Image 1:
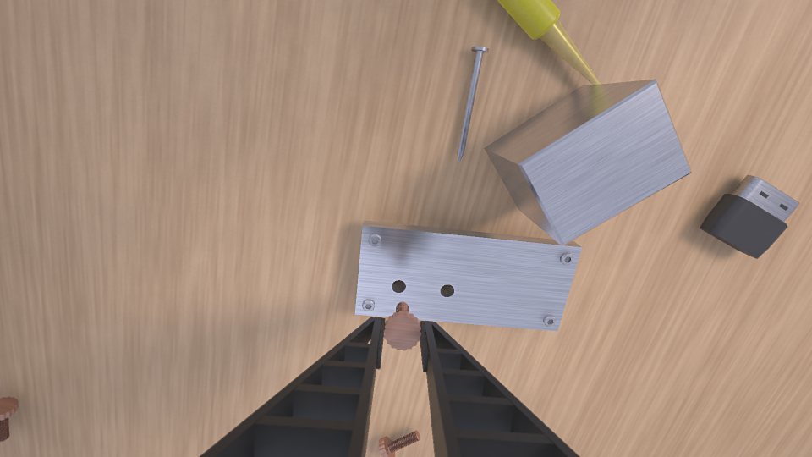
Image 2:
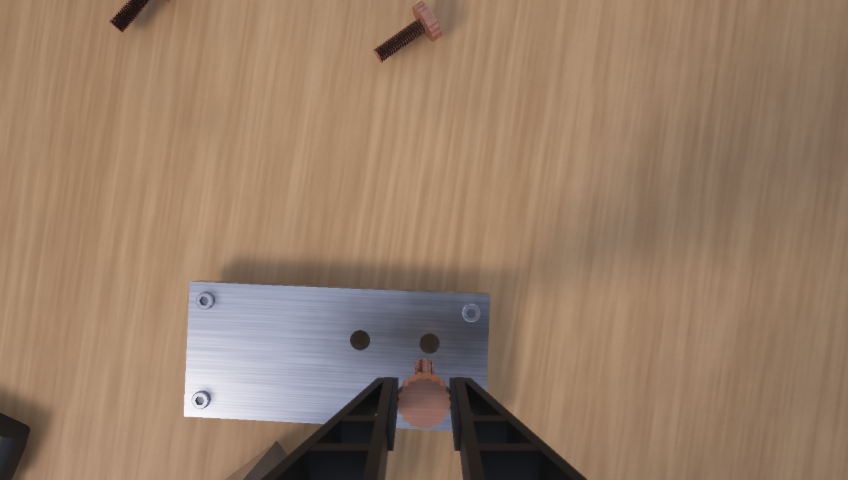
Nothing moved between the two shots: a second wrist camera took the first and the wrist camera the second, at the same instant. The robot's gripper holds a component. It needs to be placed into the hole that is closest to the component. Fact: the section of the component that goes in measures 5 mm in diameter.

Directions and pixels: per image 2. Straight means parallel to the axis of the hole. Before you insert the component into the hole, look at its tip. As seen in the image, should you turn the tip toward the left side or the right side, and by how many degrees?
The right side, 2 degrees
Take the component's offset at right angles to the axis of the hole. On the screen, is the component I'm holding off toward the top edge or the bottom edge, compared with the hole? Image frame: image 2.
bottom
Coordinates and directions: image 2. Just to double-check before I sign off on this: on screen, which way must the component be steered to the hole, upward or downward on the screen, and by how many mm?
Upward, 2.2 mm
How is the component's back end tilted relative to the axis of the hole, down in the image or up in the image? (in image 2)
down
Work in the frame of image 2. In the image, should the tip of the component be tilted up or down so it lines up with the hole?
down
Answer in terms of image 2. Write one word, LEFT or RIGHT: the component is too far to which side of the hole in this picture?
LEFT
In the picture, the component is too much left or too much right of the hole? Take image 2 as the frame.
Too much left
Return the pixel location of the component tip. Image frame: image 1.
[402, 307]
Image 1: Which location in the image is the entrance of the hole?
[398, 286]
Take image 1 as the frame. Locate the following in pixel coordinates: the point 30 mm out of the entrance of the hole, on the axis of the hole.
[400, 328]
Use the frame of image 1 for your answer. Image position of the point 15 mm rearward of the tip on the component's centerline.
[402, 325]
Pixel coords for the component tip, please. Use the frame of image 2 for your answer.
[424, 366]
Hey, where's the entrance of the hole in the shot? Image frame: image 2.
[429, 343]
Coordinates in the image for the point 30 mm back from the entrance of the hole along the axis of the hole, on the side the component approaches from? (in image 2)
[425, 367]
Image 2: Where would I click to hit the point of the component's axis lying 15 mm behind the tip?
[424, 392]
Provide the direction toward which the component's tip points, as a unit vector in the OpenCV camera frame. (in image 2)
[0.00, -0.15, 0.99]
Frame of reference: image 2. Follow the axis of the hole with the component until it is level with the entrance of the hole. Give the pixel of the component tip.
[426, 350]
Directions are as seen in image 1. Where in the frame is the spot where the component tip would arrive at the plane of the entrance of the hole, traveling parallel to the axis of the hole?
[401, 282]
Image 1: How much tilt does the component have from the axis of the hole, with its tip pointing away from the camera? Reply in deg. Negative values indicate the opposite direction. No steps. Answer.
+10
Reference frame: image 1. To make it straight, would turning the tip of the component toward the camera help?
Yes
